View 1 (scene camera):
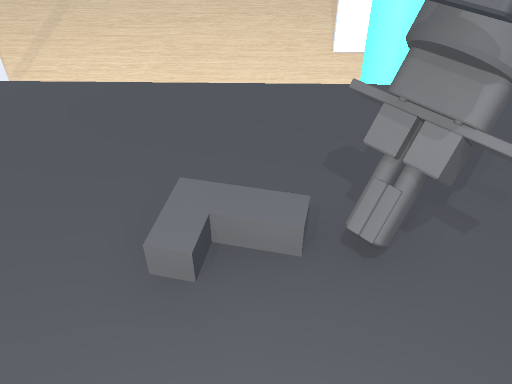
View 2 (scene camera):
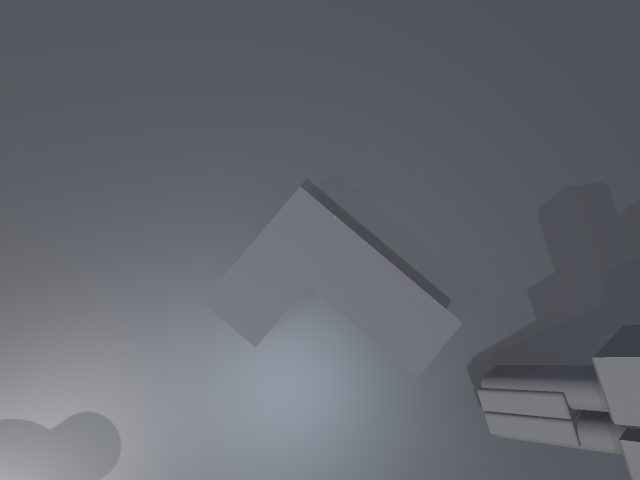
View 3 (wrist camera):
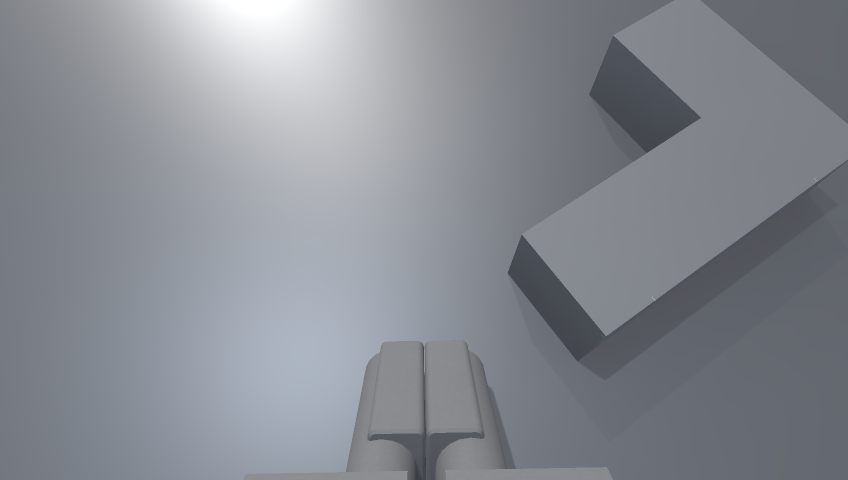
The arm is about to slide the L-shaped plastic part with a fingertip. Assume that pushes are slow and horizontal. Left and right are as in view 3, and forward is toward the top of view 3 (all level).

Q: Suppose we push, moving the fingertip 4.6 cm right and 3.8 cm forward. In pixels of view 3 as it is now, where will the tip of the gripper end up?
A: (608, 234)

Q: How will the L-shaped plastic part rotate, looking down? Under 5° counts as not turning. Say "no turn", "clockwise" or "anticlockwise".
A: no turn

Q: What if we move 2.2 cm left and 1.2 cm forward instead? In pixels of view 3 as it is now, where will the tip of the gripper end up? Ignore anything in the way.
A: (329, 336)
